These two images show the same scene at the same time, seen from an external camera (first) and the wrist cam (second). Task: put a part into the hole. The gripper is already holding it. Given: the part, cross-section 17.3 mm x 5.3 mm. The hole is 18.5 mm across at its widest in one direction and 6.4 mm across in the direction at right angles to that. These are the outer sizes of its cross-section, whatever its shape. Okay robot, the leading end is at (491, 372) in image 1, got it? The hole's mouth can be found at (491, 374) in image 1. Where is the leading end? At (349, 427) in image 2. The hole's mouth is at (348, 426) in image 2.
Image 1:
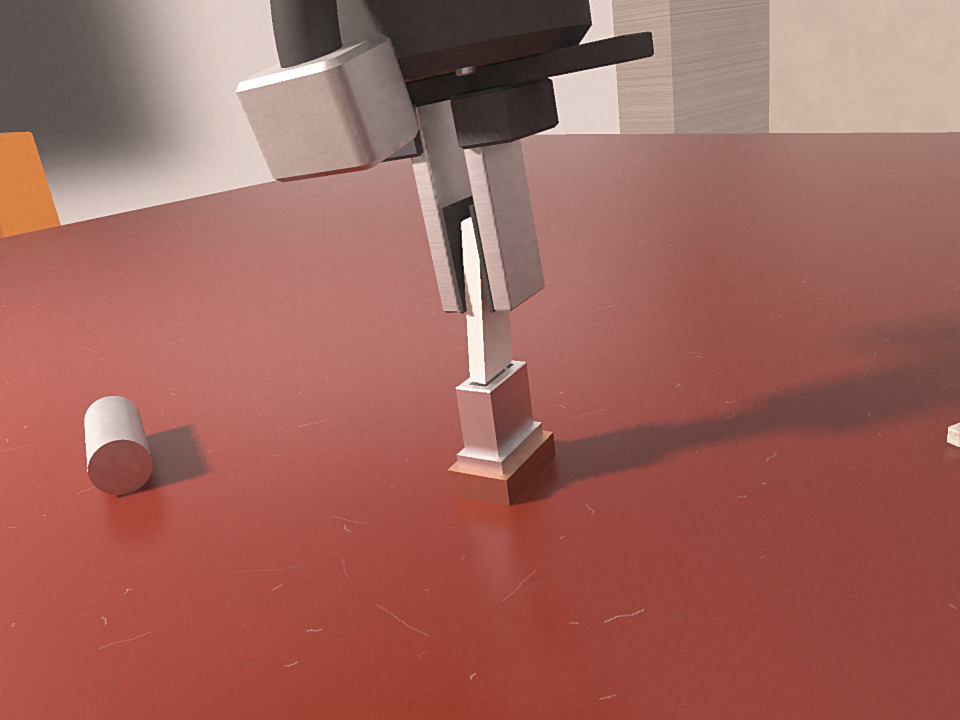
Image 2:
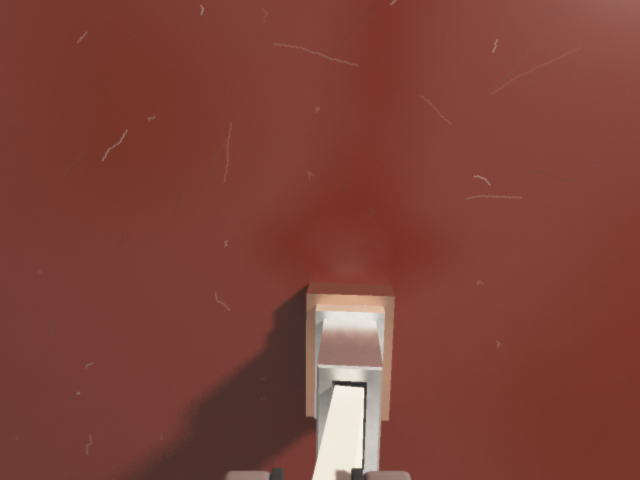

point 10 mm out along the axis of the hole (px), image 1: (487, 344)
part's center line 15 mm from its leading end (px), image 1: (489, 328)
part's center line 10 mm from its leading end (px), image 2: (343, 464)
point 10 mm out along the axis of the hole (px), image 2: (348, 463)
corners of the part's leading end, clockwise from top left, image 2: (338, 386), (361, 388), (359, 466), (337, 463)
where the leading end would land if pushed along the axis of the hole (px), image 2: (349, 426)
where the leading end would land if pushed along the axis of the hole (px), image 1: (491, 374)

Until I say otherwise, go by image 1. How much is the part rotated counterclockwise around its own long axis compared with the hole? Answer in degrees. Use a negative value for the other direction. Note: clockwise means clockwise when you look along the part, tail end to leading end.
1

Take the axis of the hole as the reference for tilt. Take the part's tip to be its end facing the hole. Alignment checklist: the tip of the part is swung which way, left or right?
left

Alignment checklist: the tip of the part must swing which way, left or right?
right

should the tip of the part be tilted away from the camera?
no
